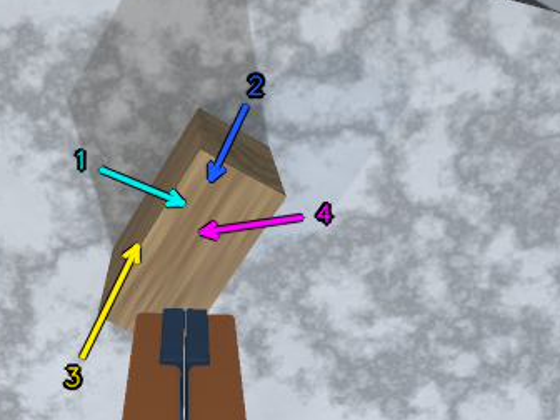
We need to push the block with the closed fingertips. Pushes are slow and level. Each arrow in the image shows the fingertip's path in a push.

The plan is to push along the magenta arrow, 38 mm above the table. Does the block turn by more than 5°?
Yes
